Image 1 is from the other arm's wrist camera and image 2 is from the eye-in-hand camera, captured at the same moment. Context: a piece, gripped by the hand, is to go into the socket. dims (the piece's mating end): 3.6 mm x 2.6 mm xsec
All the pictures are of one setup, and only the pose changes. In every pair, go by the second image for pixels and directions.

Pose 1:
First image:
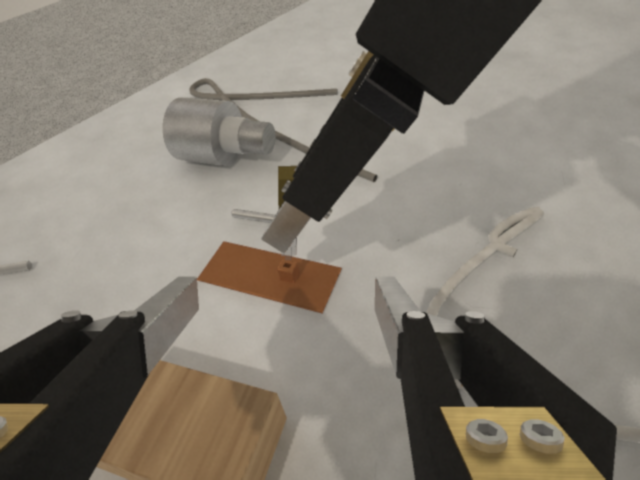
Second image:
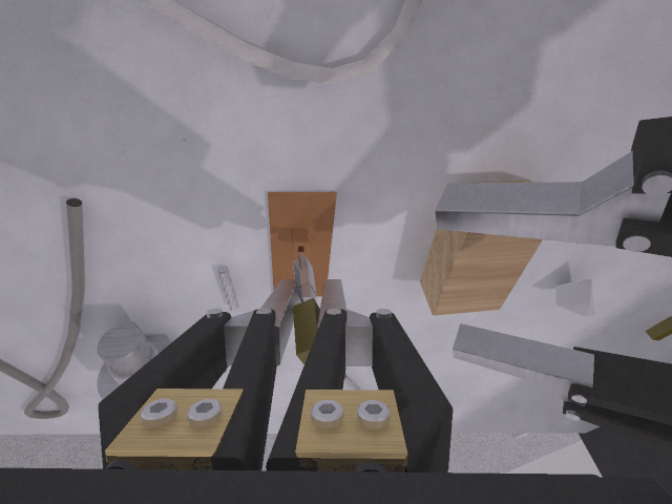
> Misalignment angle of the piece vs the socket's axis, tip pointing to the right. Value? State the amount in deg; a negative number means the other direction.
-1.2

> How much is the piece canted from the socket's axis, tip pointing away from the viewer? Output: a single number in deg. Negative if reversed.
10.4

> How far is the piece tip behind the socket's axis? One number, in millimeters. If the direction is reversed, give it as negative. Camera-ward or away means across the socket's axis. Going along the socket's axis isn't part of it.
-2
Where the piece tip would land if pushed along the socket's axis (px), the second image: (301, 246)
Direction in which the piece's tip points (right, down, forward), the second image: [-0.15, -0.57, 0.81]
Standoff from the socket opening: 6 mm

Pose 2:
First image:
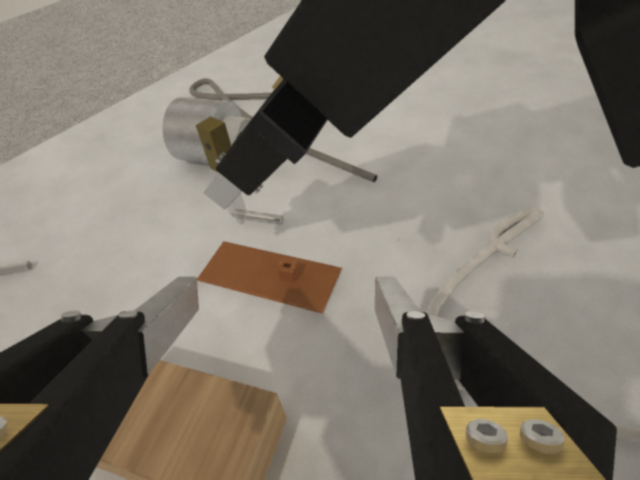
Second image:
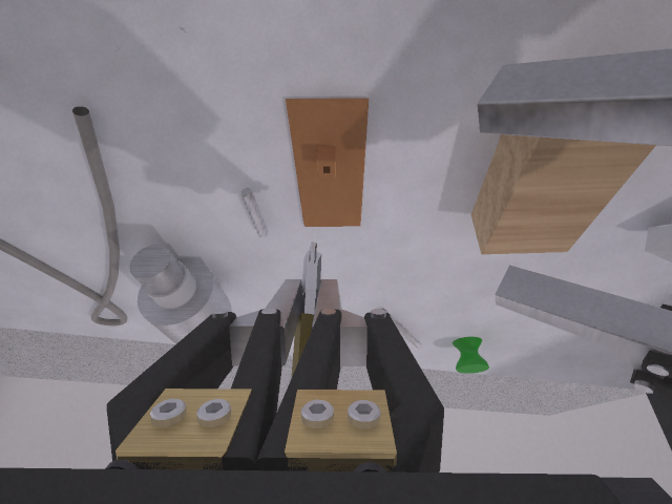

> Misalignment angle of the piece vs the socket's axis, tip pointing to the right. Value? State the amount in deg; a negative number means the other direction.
0.0

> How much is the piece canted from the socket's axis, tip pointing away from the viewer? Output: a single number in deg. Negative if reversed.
0.4

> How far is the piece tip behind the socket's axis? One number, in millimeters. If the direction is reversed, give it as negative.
28

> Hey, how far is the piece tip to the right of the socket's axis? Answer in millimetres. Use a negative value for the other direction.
-4
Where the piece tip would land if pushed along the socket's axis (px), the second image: (315, 211)
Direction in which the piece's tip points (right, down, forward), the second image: [0.01, -0.83, 0.56]
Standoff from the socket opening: 19 mm

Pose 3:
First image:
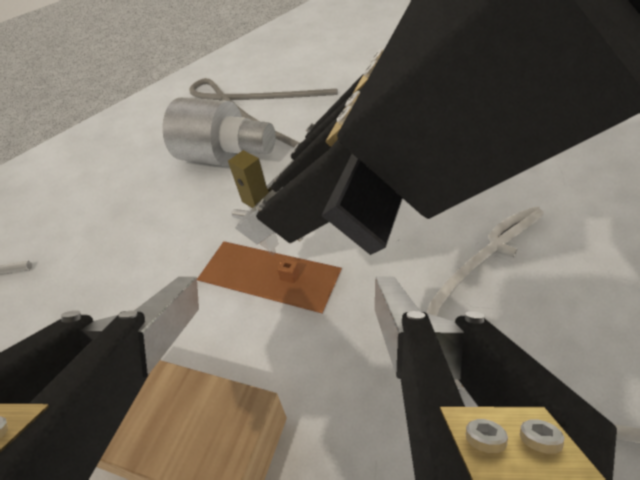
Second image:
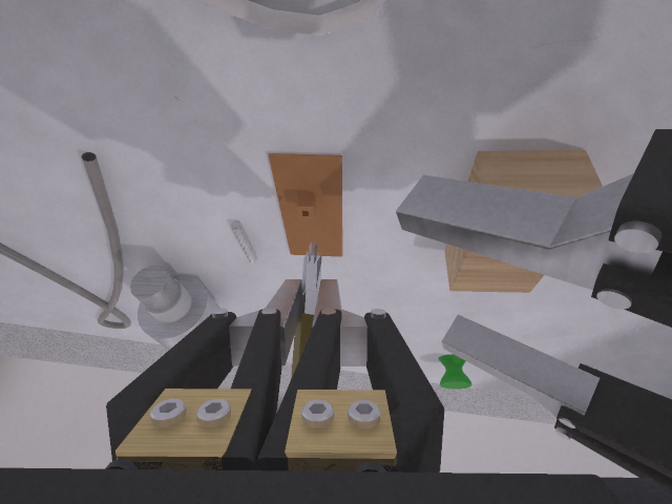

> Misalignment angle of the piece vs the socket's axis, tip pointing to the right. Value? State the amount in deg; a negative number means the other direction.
-2.8

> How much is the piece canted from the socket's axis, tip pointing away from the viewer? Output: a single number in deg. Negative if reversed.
0.6

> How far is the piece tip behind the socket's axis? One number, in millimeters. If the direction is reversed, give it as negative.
3

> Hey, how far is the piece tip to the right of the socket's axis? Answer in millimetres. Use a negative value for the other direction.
5
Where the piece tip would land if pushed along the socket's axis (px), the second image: (316, 219)
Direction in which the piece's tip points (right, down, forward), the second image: [0.01, -0.83, 0.55]
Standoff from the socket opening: 14 mm

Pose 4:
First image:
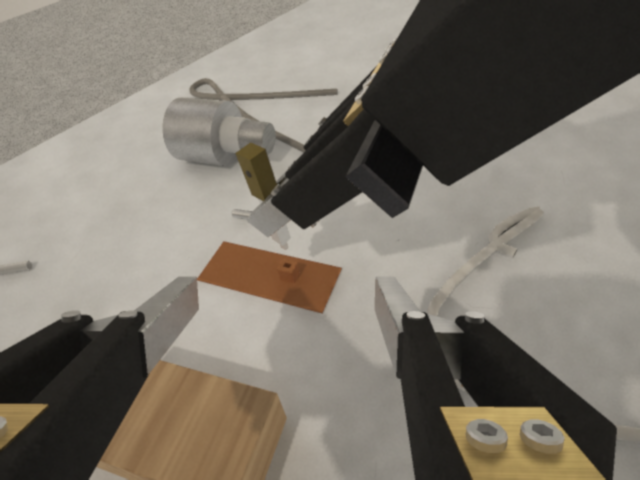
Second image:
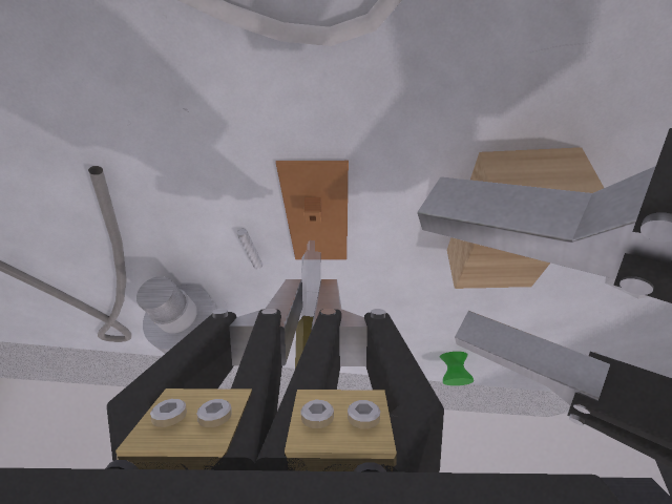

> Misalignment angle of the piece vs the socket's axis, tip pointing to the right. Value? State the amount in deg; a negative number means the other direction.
-2.3

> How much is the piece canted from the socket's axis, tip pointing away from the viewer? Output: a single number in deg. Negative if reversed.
-4.3

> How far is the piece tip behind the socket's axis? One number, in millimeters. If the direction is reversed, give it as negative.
-1
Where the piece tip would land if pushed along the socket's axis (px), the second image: (312, 216)
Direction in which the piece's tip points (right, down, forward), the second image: [-0.02, -0.87, 0.49]
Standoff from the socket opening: 15 mm
